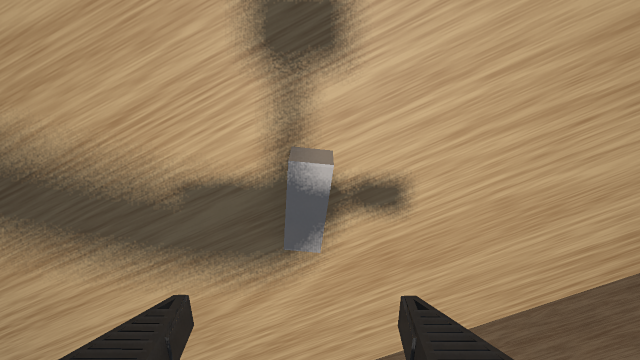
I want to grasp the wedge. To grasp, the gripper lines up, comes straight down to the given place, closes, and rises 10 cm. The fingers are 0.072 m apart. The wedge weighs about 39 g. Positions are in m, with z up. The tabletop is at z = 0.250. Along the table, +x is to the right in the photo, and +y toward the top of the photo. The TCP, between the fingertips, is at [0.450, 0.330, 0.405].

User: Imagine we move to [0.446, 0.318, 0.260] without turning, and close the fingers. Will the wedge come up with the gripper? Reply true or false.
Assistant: true

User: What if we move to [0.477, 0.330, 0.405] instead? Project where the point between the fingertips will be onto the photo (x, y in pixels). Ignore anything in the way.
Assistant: [373, 310]

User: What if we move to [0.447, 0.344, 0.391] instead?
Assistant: [288, 253]

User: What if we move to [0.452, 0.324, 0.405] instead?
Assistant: [300, 324]

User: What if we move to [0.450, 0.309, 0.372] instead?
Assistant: [301, 295]

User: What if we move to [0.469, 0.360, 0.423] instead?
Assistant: [357, 274]

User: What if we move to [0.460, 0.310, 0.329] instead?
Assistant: [323, 239]

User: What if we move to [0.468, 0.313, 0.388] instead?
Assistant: [344, 312]
